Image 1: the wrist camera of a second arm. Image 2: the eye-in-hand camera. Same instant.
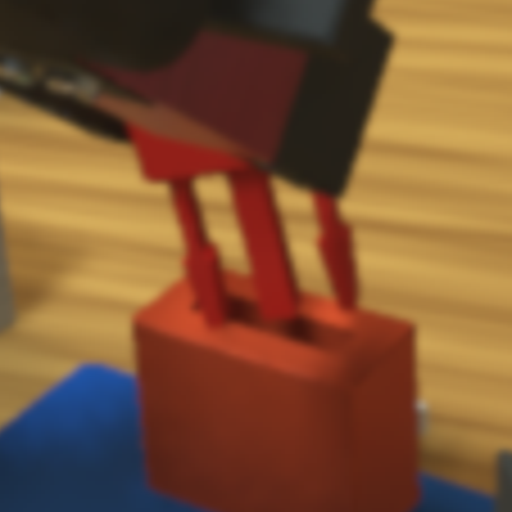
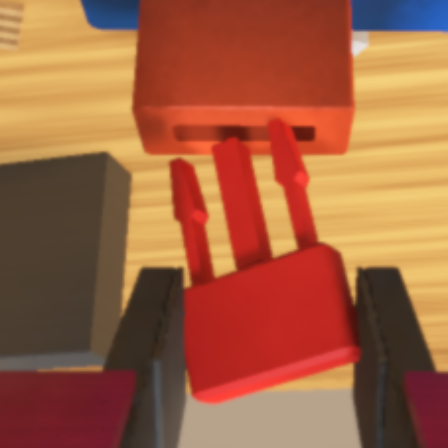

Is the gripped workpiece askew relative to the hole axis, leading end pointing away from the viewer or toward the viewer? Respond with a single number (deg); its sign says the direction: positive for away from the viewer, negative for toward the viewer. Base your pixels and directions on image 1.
-7

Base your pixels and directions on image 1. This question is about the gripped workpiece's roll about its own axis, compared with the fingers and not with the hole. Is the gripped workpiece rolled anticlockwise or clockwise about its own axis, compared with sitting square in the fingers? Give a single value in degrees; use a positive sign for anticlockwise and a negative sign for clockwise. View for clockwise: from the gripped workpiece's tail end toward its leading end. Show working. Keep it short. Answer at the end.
Across its leading end, its midline runs from [210, 320] to [358, 301]
Square in the fingers, that would run from [222, 306] to [348, 317]
So it's rolled about 24° anticlockwise
Answer: 24

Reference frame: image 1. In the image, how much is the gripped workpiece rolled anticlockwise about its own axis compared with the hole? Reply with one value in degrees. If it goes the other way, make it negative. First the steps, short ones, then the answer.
Across its leading end, its midline runs from [210, 320] to [358, 301]
Matched to the hole, that would run from [222, 306] to [348, 317]
So it's rolled about 24° anticlockwise
Answer: 24

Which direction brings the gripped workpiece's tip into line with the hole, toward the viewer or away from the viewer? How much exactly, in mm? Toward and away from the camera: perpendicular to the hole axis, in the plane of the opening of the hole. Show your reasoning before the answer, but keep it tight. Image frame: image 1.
Image 1: leading end at [283, 311], hole at [271, 320]
Image 2: leading end at [229, 145], hole at [244, 133]
Let g be the gap along the axis, d the offset away from image 1's camera, and s the offset to the right in image 1
s ≈ 1.9 mm
In image 1 it looks 1.1 mm out along the axis: 0.85 g + 0.53 d = 1.1
In image 2 it looks -2.6 mm across the axis (right is positive): 0.6 d - 0.8 s = -2.6
Solving: g = 2.4 mm, d = -1.8 mm
Answer: Away, 1.8 mm

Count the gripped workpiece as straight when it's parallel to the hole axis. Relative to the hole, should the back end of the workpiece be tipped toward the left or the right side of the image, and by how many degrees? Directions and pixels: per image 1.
Toward the right side, 10 degrees

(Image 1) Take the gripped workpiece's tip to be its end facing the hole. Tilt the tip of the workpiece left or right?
Left
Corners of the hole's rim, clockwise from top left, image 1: [186, 308], [212, 288], [359, 331], [334, 354]
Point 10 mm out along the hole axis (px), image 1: [267, 261]
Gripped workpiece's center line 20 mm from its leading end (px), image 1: [251, 186]
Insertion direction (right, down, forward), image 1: [0.08, 0.88, 0.47]
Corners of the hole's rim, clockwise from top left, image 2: [171, 125], [316, 125], [314, 141], [175, 141]
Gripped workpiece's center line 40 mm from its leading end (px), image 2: [276, 365]
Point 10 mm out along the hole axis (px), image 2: [243, 184]
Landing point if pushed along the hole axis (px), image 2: [230, 132]
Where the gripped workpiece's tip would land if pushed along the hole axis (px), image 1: [284, 325]
